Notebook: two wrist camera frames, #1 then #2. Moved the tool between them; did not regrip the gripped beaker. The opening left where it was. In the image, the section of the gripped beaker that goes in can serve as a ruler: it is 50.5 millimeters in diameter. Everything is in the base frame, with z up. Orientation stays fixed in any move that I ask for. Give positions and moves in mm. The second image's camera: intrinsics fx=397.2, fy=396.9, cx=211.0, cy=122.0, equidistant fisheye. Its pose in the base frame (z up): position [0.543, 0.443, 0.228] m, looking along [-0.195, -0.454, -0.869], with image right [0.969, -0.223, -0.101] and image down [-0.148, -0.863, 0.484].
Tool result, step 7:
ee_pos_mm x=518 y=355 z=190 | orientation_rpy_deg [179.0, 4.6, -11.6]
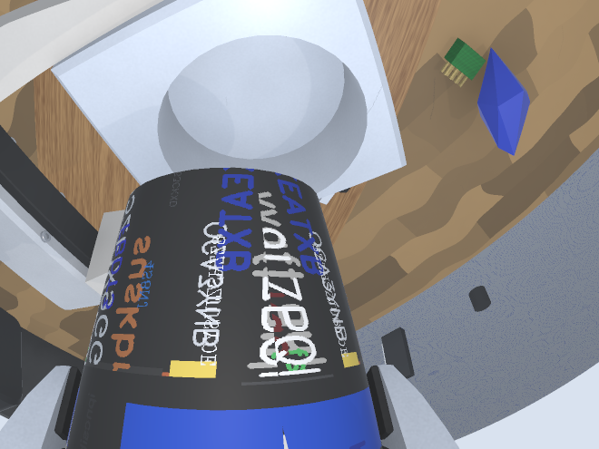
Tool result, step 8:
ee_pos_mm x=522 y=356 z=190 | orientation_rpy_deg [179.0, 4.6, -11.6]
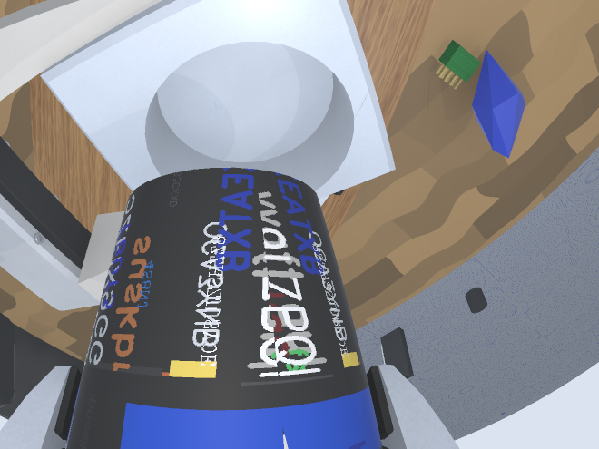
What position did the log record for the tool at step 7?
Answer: x=518 y=355 z=190

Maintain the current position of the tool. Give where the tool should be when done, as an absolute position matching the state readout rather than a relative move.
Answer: x=522 y=356 z=190

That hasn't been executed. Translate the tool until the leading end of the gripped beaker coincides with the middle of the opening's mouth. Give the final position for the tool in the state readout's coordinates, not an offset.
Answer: x=531 y=366 z=172
